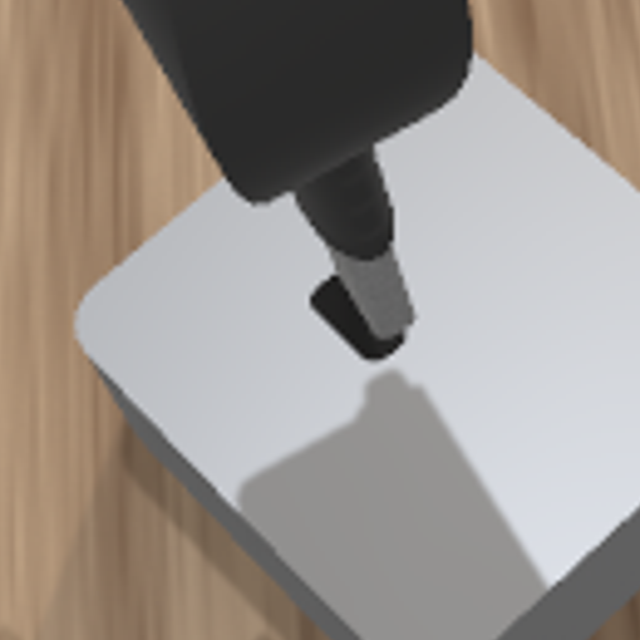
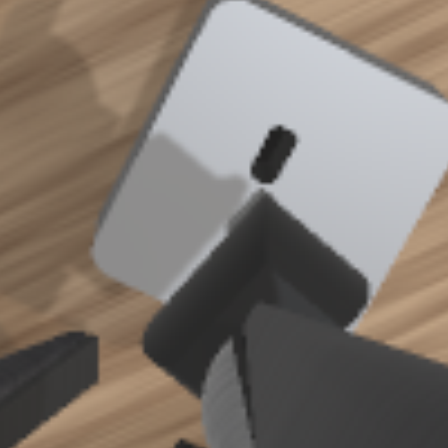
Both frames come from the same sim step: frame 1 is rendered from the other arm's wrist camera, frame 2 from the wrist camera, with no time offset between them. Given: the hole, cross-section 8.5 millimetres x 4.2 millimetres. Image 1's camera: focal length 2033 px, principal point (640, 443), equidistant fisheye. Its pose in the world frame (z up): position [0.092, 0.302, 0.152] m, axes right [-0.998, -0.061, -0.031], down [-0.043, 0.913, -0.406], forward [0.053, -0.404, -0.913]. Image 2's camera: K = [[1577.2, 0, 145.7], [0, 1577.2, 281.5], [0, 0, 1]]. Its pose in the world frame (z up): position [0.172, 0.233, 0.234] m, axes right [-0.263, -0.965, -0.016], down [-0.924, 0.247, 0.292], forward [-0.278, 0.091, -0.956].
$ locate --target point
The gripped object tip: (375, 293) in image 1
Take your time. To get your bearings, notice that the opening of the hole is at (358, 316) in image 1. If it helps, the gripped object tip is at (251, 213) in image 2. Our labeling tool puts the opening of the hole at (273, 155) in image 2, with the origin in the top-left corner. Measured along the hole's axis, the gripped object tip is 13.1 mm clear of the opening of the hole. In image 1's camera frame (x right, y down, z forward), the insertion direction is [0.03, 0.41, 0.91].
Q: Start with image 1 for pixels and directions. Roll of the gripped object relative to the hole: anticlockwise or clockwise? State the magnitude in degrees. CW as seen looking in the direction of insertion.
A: Clockwise, 13.4 degrees

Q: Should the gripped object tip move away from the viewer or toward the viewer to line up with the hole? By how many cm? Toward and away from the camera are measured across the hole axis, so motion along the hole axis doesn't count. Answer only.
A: Away, 0.6 cm

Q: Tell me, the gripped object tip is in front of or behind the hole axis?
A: In front

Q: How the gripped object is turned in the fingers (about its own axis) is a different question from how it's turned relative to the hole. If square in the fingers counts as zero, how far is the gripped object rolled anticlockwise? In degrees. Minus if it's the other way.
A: -13.5

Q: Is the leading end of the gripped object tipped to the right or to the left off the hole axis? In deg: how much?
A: Right, 1.2 degrees

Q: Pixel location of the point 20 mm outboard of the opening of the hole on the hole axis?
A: (313, 180)

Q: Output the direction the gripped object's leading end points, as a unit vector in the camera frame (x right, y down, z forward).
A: [0.04, 0.37, 0.93]

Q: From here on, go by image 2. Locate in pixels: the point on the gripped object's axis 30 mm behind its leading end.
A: (253, 279)

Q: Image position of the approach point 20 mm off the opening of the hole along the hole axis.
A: (282, 189)

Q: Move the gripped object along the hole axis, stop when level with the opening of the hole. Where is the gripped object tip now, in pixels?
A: (246, 190)

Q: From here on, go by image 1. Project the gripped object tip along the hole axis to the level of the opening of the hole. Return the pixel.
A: (401, 375)
